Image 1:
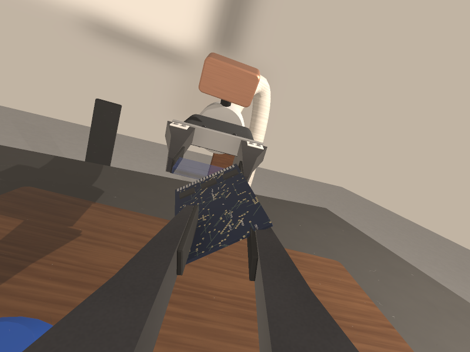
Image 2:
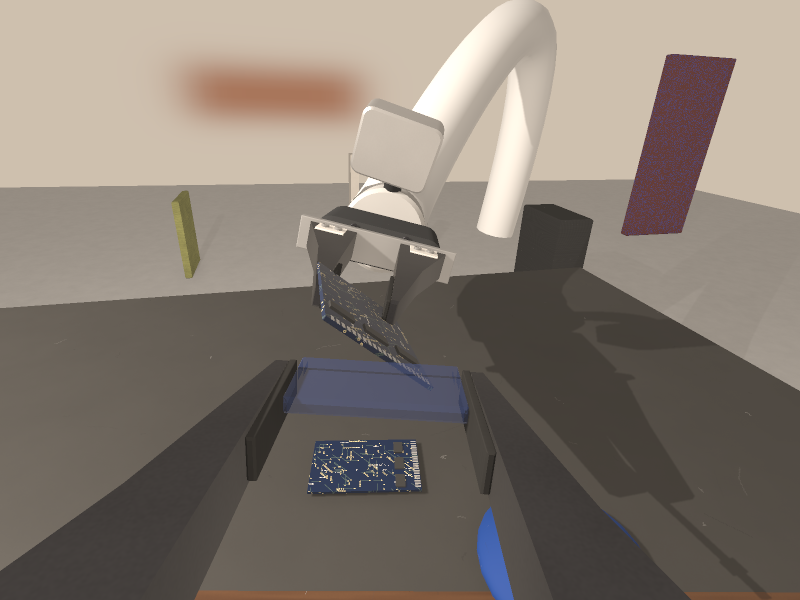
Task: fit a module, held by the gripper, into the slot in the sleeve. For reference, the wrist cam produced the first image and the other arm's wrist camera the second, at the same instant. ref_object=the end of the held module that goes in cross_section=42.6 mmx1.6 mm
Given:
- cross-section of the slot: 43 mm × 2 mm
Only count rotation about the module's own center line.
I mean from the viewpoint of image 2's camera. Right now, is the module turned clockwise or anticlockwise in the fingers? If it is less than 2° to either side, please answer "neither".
clockwise
